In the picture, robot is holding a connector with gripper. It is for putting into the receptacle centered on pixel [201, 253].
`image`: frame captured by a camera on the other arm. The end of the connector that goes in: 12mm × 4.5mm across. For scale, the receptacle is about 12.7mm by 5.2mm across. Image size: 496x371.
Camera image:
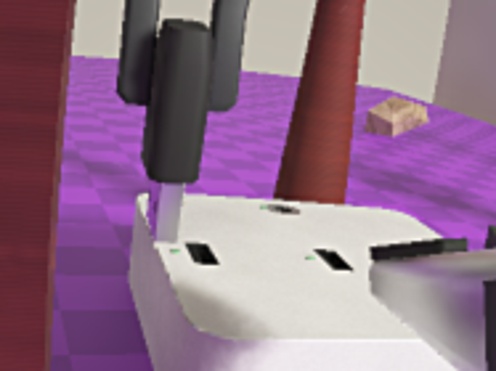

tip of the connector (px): (161, 229)
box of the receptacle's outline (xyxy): [183, 242, 220, 265]
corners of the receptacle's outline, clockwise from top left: (183, 242), (207, 243), (220, 265), (194, 264)
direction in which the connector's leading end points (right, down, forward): [-0.14, 0.88, 0.45]
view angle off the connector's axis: 66°
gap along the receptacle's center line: 7 mm
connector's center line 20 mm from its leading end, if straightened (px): (173, 124)
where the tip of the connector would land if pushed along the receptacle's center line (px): (157, 262)
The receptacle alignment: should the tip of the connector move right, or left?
right
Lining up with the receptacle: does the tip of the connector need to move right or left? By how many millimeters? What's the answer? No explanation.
right, 8 mm
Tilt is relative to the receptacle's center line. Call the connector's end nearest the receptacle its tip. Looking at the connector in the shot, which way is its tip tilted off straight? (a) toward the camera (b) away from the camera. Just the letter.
b
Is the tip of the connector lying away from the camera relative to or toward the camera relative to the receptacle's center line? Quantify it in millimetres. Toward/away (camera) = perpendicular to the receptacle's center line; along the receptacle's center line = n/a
toward, 8 mm
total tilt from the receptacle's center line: 7°
